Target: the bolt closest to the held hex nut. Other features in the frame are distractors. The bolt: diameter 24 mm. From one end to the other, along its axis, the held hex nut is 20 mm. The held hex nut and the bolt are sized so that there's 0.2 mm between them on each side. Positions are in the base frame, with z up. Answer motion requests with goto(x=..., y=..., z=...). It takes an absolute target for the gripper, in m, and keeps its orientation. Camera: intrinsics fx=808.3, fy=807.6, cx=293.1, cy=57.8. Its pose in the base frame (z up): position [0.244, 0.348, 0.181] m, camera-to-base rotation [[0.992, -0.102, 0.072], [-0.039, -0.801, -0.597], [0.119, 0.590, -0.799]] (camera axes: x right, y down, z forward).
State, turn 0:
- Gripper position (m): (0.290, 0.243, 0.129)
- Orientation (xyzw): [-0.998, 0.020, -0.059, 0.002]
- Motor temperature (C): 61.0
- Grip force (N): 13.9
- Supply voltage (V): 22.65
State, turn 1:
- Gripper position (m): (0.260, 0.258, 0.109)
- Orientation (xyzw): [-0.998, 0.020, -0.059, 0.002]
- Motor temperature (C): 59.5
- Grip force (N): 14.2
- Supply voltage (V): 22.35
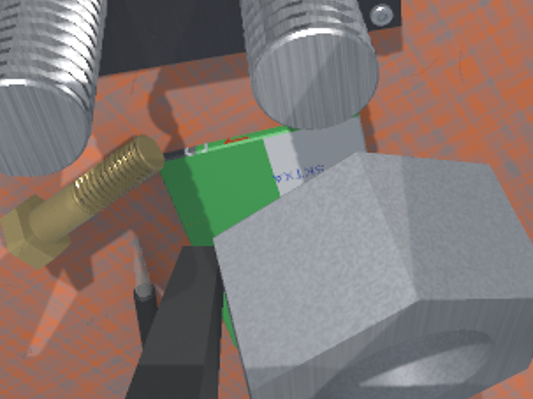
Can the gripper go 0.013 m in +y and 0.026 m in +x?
goto(x=0.286, y=0.271, z=0.109)

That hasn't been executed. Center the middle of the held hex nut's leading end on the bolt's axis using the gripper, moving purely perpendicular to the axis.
goto(x=0.260, y=0.258, z=0.109)
